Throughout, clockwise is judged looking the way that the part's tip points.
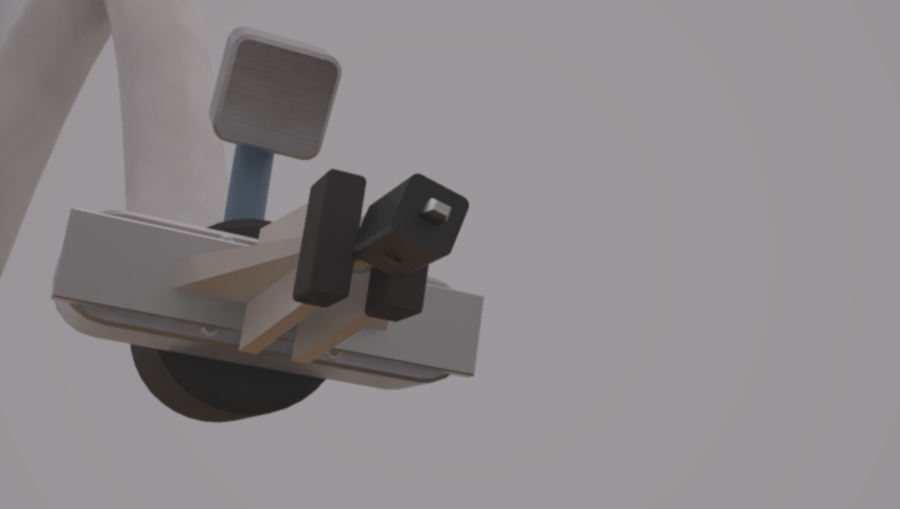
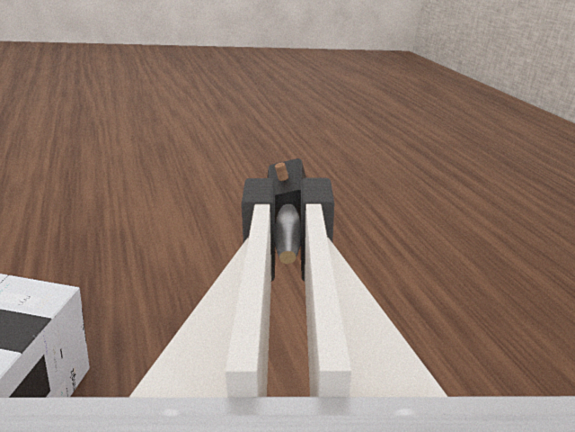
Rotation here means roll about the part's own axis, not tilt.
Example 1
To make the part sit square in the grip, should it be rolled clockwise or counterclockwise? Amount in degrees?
Clockwise, 14°
